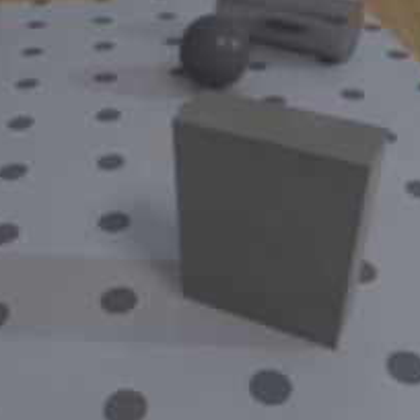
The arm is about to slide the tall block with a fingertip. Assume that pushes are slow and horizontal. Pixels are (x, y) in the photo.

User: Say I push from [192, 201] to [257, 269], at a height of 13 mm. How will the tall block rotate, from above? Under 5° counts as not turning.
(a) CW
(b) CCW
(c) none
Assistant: b
